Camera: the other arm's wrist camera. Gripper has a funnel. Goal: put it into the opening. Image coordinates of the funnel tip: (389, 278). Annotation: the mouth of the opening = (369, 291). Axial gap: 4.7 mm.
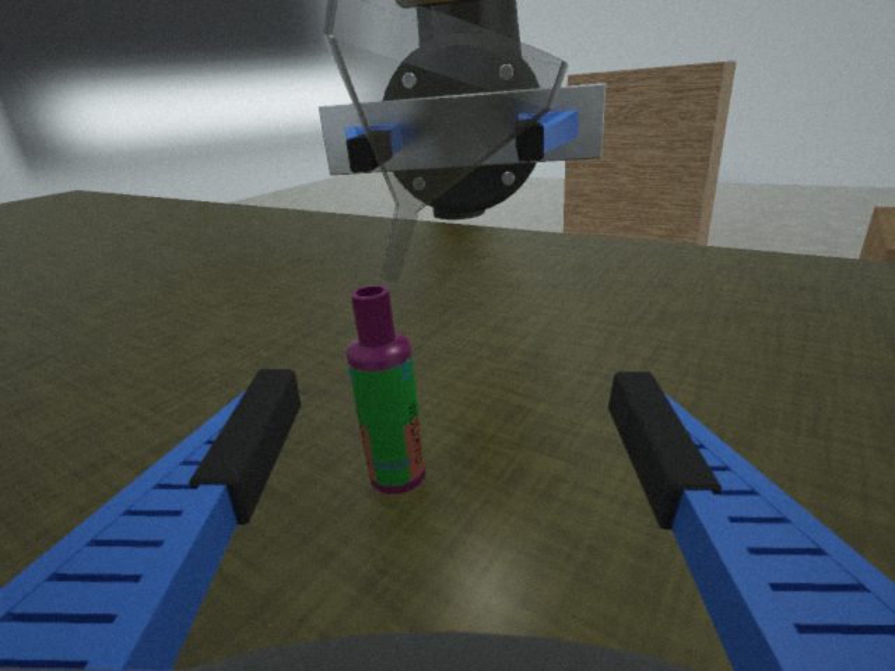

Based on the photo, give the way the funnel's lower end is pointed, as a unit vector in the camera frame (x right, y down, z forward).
[-0.28, 0.84, 0.46]

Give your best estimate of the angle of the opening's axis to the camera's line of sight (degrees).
70 deg

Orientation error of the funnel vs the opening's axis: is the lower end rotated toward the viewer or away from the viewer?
Away

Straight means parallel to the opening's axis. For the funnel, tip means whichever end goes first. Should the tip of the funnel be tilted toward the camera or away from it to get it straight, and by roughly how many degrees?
Toward the camera, 6°

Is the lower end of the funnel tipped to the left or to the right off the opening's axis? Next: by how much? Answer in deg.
Left, 20 deg

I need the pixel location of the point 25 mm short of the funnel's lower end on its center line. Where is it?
(409, 198)

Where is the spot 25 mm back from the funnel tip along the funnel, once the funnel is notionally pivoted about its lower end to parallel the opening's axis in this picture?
(378, 194)

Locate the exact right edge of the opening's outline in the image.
(383, 289)

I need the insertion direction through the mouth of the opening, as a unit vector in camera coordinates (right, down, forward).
[0.07, 0.89, 0.44]

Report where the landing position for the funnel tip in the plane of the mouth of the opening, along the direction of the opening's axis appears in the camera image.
(391, 292)

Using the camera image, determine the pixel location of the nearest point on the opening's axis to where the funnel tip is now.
(367, 277)

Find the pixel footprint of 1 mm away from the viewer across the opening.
1.1

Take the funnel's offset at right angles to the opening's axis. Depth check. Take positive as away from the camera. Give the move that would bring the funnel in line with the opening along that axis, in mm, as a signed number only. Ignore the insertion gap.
+4

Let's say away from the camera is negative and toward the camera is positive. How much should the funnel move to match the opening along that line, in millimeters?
-4 mm

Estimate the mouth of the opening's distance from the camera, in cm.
15.9 cm
